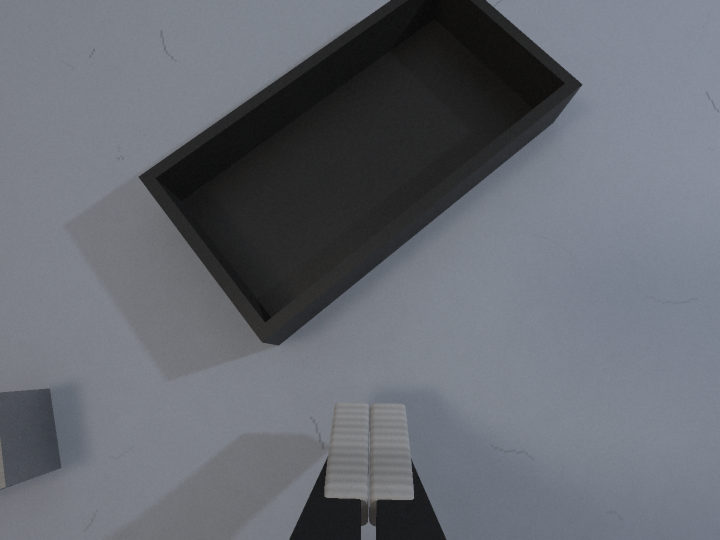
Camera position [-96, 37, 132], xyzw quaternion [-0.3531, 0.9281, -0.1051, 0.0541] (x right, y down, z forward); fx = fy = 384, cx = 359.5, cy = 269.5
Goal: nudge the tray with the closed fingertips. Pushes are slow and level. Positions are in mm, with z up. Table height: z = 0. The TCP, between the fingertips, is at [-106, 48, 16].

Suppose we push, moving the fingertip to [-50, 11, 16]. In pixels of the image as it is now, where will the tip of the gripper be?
[318, 204]

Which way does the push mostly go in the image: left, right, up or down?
up

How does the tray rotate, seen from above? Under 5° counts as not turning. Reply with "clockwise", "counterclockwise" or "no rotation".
clockwise
